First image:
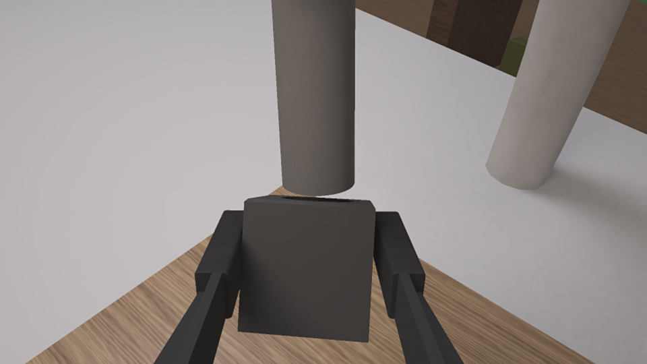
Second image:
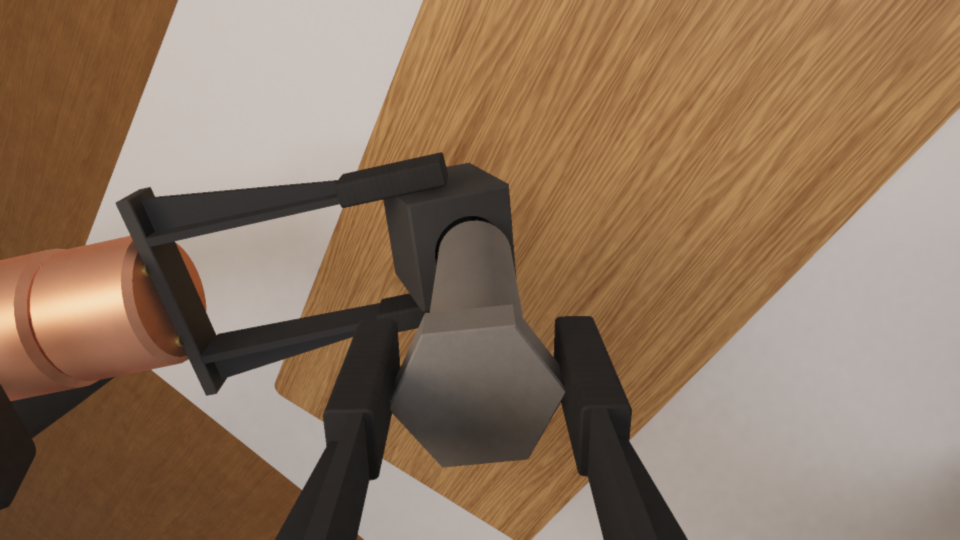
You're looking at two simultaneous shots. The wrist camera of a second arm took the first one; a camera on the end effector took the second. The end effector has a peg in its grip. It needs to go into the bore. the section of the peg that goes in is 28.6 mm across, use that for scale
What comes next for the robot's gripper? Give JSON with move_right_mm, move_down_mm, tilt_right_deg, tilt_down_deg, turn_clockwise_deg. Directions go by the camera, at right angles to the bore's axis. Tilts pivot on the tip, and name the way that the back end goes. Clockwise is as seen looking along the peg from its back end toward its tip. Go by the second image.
{"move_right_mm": 0.0, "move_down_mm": 0.1, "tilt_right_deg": 20, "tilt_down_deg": 0, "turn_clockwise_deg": 0}
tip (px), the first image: (318, 182)
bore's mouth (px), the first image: (317, 199)
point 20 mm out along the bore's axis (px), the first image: (320, 149)
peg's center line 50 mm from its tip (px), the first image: (314, 50)
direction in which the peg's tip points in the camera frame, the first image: [0.02, 0.94, 0.35]
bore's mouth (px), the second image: (469, 250)
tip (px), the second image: (475, 255)
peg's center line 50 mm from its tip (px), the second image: (475, 308)
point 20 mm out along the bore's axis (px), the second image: (487, 267)
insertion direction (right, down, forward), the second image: [-0.36, -0.34, 0.87]
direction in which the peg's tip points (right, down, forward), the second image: [-0.01, -0.36, 0.93]
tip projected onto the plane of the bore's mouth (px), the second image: (469, 250)
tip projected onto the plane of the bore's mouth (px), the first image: (317, 199)
